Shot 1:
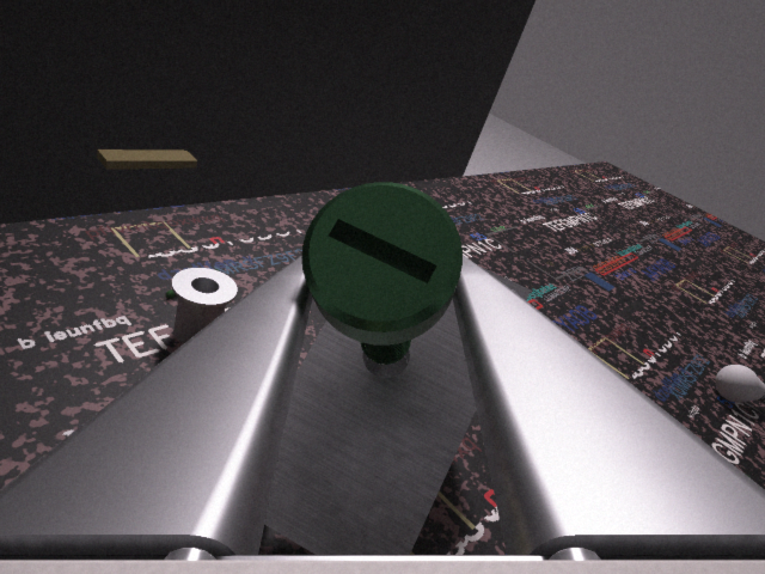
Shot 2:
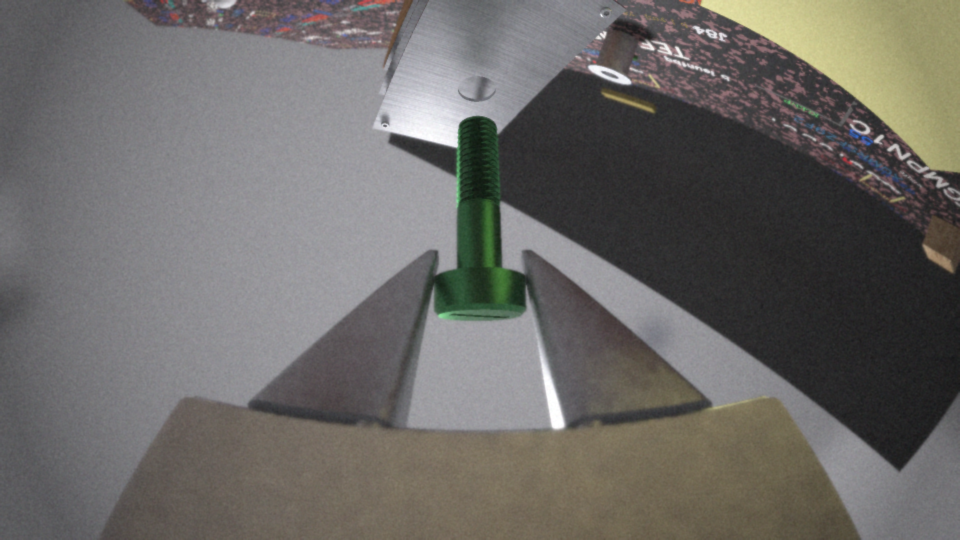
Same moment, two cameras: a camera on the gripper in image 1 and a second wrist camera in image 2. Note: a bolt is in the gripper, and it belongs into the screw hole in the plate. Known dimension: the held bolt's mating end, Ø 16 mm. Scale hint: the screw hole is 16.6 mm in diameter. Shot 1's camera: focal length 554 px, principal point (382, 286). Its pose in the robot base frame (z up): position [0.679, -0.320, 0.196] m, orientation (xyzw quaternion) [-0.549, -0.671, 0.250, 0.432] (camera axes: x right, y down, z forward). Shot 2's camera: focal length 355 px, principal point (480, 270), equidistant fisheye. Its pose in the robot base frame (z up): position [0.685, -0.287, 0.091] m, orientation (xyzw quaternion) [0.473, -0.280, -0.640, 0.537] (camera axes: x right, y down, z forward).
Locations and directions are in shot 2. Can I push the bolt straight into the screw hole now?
Yes. It's lined up and straight, so guide it straight in.
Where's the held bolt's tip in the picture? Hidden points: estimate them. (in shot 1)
(385, 340)
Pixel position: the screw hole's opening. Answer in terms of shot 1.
(386, 354)
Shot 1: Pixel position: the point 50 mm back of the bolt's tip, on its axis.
(383, 291)
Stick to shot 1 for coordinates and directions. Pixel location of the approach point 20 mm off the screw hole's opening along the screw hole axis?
(385, 341)
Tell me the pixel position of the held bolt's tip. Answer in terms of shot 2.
(477, 127)
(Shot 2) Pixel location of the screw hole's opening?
(476, 89)
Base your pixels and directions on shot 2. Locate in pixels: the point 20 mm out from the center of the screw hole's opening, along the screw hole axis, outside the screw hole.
(477, 124)
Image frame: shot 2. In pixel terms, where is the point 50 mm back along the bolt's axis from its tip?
(479, 243)
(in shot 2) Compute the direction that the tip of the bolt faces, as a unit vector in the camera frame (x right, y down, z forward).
[-0.01, -0.96, 0.26]
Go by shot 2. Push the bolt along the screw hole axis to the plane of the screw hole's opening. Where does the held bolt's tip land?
(476, 89)
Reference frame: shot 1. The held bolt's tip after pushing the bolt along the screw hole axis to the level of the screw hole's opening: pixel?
(386, 354)
